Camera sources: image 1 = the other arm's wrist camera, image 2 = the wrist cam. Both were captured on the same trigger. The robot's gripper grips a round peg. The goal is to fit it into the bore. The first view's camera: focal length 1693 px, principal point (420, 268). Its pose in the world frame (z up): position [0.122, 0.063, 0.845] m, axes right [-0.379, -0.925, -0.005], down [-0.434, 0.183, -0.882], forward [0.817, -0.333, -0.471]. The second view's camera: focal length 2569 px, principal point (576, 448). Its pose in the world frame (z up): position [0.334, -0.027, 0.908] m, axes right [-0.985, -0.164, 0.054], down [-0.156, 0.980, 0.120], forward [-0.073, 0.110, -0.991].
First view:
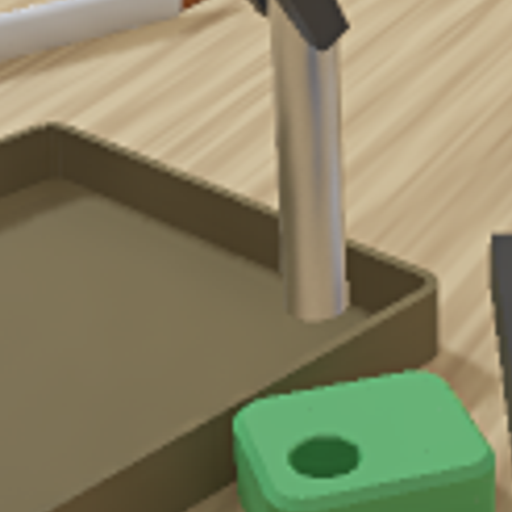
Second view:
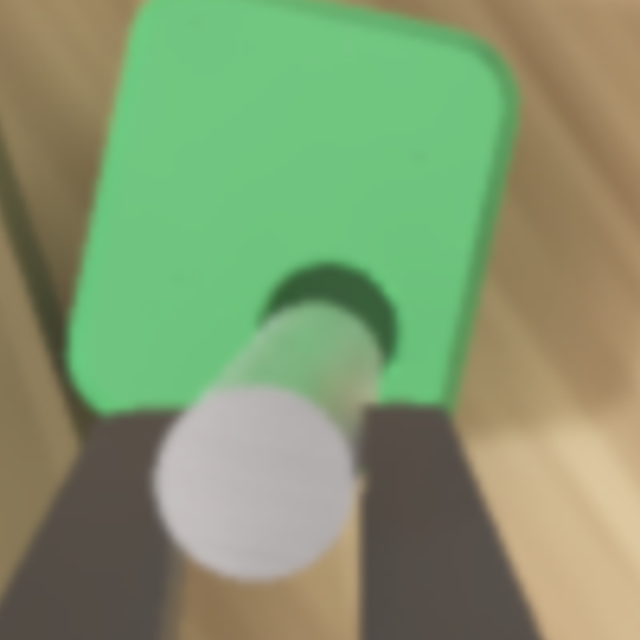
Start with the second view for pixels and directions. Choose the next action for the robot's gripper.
It's lined up and straight, so push it straight in.
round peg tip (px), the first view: (315, 304)
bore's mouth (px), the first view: (325, 455)
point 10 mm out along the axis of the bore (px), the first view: (323, 403)
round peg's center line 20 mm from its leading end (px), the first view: (310, 186)
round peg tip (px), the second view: (315, 369)
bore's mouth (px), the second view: (330, 332)
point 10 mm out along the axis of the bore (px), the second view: (325, 341)
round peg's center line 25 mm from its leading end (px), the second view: (296, 405)
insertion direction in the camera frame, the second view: [-0.05, -0.12, 0.99]
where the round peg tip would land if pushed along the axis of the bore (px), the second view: (330, 340)
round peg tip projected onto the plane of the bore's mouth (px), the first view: (321, 457)
